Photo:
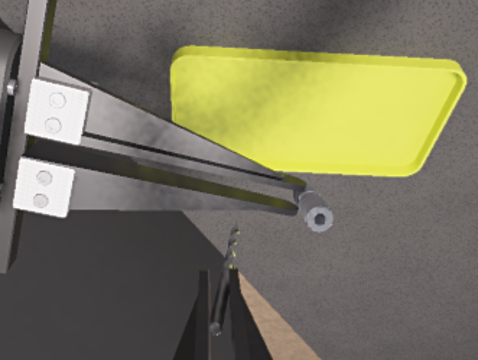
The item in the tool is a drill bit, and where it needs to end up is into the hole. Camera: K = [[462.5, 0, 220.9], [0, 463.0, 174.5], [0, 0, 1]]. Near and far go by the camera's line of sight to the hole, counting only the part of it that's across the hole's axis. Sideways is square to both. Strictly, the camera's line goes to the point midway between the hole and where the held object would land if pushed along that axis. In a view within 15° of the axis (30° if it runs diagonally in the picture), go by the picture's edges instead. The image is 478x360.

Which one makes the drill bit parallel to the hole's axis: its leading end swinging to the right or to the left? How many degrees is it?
left, 8 degrees

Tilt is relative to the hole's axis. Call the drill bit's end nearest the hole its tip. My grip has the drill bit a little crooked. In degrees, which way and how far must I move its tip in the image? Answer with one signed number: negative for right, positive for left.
8°

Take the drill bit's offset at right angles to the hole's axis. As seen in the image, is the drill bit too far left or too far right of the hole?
Too far left

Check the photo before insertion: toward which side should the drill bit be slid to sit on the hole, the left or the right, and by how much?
The right, 27 mm
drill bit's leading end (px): (236, 228)
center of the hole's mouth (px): (320, 219)
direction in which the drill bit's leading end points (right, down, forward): [0.12, -0.30, 0.95]
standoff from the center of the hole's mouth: 0 mm
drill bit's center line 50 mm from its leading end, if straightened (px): (248, 316)
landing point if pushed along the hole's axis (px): (236, 228)
